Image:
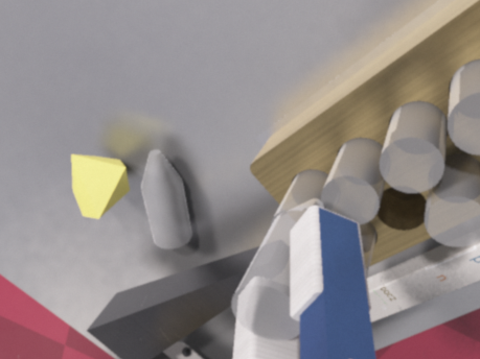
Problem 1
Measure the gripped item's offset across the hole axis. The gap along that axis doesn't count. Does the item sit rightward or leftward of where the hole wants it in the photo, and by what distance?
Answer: Leftward, 24.4 mm
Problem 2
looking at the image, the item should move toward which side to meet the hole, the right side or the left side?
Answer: the right side
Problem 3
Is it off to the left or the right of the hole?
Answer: left
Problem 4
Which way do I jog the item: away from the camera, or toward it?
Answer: away
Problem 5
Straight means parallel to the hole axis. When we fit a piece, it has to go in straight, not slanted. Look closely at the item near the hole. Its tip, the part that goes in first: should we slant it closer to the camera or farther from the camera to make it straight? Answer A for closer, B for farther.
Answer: B
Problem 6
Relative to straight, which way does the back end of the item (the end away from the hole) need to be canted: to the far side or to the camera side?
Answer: Camera side
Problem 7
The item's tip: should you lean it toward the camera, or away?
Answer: away
